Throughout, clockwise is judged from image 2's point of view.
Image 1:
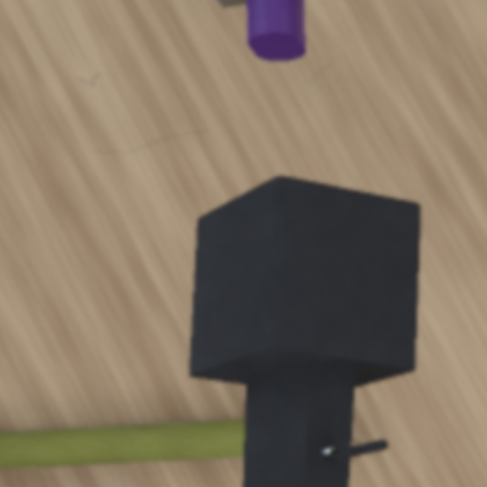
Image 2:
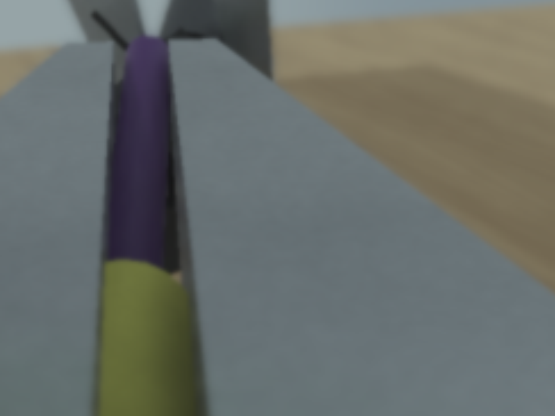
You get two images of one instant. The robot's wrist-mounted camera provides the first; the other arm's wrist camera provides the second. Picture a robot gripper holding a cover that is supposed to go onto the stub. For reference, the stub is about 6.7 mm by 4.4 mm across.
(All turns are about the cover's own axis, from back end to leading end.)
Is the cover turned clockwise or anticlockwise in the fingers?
Anticlockwise
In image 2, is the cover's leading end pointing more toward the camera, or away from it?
Toward
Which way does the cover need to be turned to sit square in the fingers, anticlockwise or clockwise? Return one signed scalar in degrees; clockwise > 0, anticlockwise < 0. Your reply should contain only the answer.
28
